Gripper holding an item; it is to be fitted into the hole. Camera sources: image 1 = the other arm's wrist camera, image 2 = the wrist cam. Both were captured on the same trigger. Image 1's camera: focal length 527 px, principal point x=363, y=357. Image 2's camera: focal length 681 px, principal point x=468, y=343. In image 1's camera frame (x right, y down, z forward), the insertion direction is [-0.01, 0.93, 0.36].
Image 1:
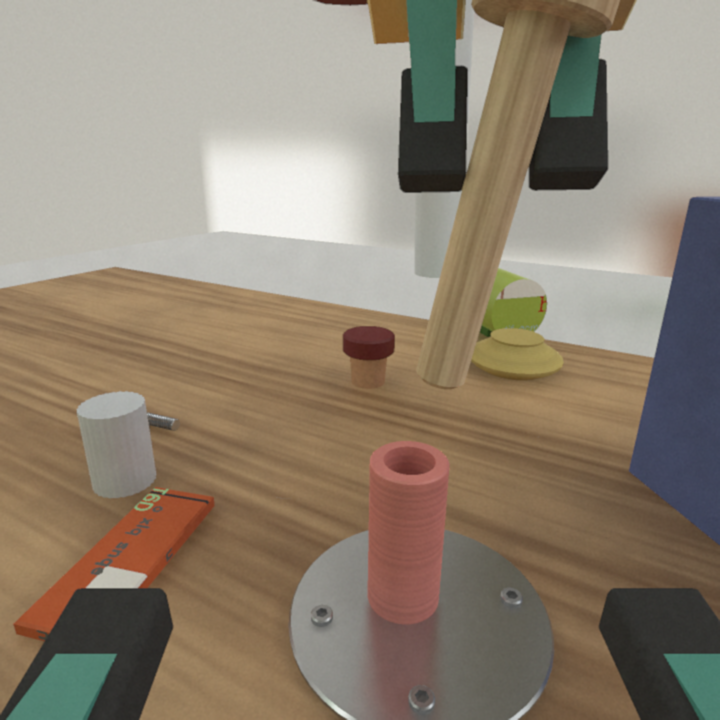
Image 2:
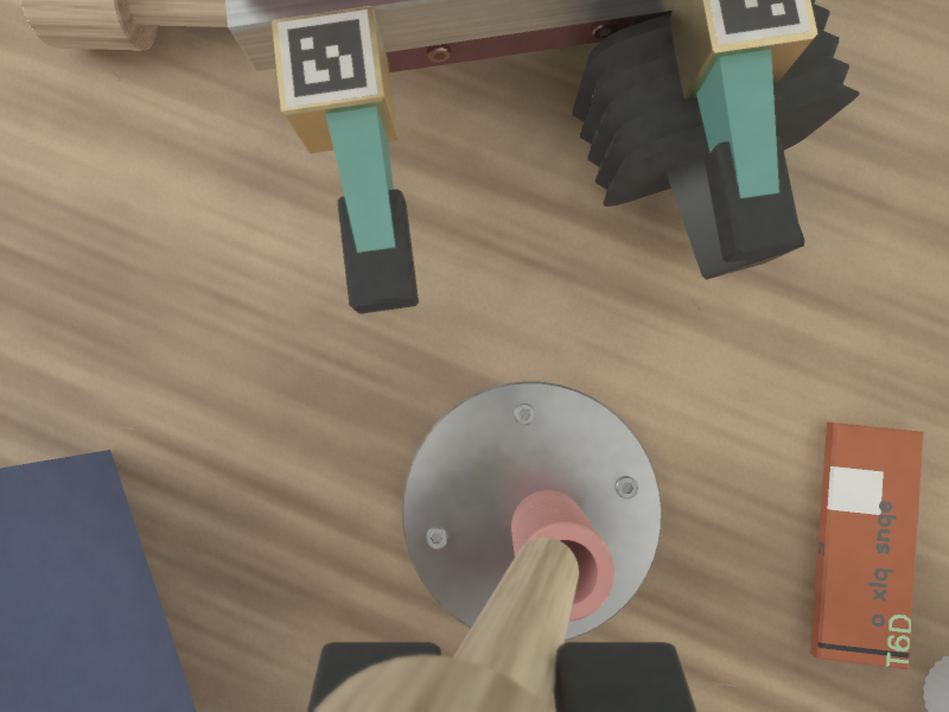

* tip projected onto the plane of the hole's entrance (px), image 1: x=432, y=479
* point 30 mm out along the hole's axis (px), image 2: x=589, y=633
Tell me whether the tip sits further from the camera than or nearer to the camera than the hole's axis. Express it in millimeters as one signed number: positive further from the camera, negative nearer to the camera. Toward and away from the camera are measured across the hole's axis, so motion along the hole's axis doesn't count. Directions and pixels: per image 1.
-6.6
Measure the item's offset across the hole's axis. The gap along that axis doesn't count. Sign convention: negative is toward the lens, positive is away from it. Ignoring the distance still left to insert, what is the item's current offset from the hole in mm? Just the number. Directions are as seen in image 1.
-6.6
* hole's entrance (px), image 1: x=409, y=460
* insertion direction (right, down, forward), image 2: [0.04, 0.06, 1.00]
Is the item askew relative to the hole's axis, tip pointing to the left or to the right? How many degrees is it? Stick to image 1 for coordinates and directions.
11° left
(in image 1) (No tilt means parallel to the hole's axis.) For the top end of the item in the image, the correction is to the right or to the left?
left
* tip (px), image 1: x=438, y=380
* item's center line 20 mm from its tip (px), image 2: x=528, y=612
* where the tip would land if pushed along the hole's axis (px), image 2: x=537, y=534
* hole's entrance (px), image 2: x=565, y=572
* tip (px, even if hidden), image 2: x=546, y=568
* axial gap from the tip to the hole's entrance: 22.3 mm
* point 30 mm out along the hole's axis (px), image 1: x=415, y=330
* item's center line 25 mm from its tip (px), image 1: x=474, y=252
